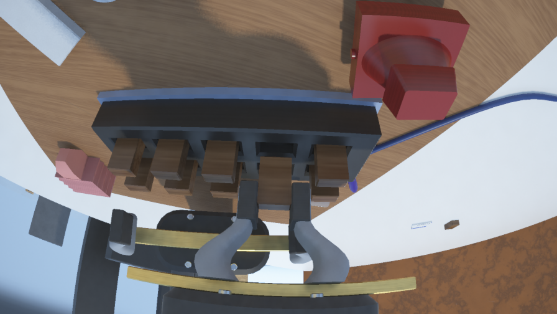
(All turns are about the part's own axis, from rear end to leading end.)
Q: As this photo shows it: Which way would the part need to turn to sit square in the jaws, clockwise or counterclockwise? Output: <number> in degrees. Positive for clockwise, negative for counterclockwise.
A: 0
